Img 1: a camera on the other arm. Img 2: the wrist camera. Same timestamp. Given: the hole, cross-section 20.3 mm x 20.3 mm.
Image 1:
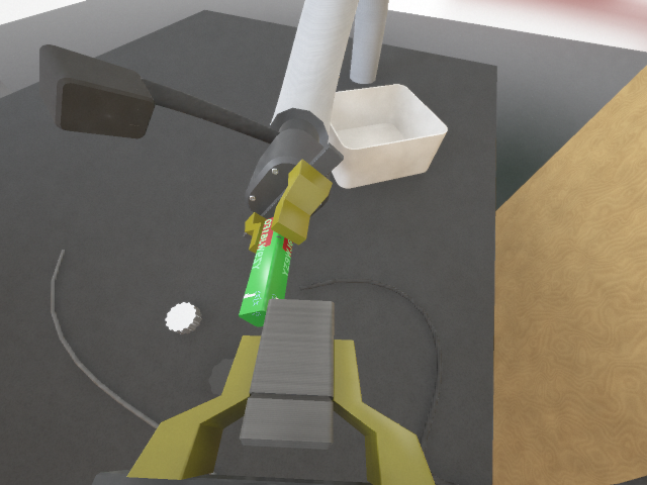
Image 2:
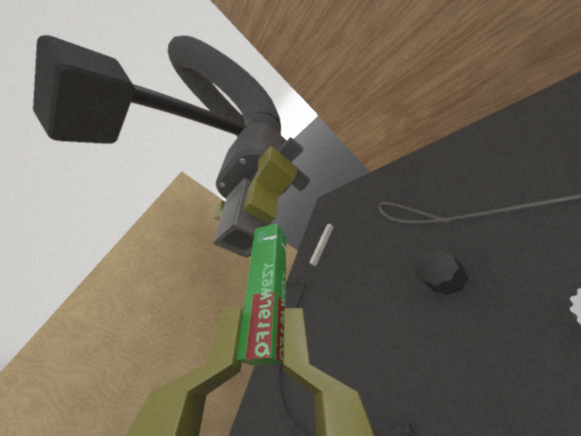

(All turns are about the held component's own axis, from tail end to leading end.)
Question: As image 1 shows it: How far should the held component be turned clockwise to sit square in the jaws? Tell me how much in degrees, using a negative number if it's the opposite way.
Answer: -22
